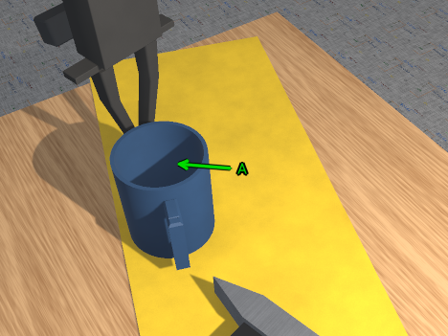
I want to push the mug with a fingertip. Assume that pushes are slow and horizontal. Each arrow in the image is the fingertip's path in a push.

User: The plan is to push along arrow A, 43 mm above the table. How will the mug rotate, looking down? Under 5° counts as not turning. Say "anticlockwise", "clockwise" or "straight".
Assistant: anticlockwise
